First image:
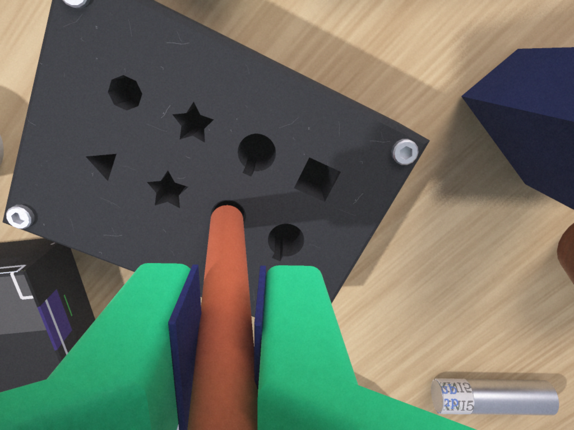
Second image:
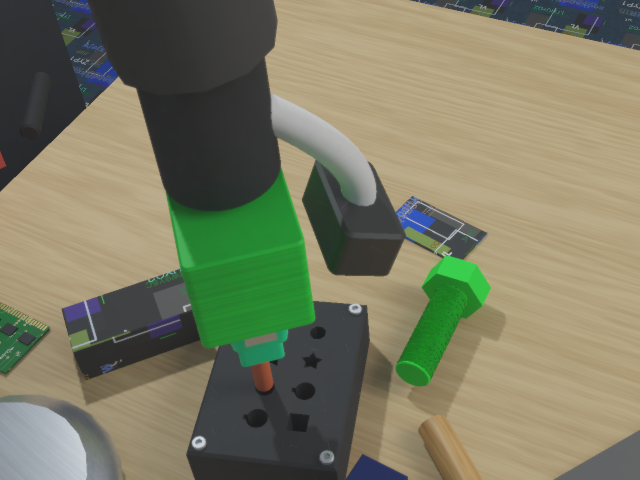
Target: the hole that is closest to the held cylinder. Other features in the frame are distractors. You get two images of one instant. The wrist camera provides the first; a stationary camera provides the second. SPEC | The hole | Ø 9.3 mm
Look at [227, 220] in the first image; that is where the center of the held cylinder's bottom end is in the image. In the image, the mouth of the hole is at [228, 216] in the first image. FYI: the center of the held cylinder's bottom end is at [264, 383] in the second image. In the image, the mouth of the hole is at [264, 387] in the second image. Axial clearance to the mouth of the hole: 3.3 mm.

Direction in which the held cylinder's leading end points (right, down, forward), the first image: [-0.13, -0.38, 0.92]
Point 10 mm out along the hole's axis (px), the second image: [262, 375]
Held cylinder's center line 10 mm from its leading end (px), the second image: [262, 373]
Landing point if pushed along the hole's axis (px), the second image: [265, 387]
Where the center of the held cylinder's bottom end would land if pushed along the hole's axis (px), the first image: [228, 215]
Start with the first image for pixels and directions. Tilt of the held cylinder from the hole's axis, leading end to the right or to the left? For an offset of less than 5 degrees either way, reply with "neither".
Left
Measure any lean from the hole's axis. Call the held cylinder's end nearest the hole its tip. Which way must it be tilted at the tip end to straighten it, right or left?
right
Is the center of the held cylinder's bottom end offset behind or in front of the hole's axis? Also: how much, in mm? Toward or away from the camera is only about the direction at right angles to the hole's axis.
In front, 0.1 mm
